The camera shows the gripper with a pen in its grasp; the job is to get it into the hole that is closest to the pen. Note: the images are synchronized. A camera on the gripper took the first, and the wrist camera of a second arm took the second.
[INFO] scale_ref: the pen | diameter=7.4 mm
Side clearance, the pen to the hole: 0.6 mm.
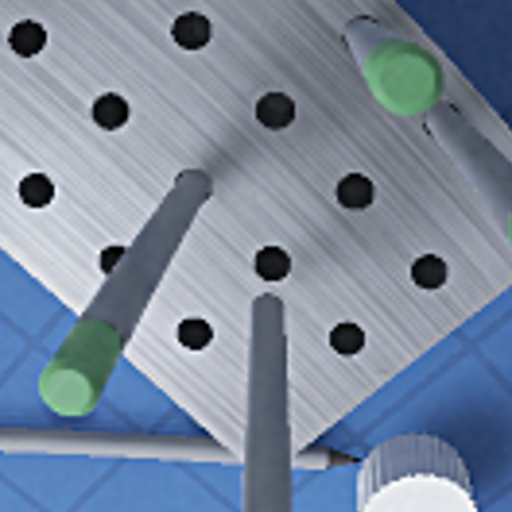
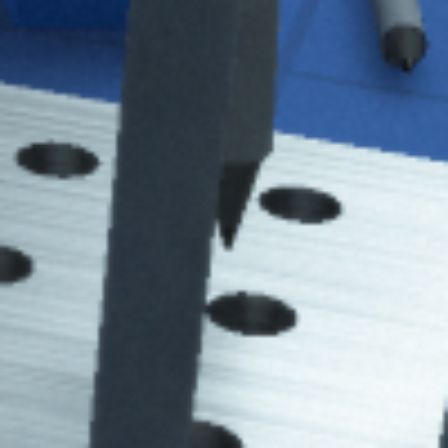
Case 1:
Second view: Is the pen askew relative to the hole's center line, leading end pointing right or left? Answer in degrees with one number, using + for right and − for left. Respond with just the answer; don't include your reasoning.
3.8

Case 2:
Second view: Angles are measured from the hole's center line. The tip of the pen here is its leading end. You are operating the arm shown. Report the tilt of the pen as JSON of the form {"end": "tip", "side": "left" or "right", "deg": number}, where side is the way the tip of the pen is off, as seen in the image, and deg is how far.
{"end": "tip", "side": "right", "deg": 3.8}

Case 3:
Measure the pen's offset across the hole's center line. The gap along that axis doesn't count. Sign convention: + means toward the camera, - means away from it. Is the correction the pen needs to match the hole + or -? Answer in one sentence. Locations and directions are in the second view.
The correction is +.

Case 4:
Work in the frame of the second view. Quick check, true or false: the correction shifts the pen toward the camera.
True
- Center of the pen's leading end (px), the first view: [267, 293]
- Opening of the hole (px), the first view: [272, 263]
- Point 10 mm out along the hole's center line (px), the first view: [269, 276]
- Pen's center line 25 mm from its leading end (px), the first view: [267, 335]
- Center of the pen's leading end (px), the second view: [227, 248]
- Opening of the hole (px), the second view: [251, 314]
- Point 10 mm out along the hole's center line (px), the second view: [264, 215]
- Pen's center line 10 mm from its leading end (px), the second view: [231, 149]
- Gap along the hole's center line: 4 mm
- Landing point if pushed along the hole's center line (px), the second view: [223, 285]
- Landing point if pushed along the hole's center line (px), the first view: [268, 288]
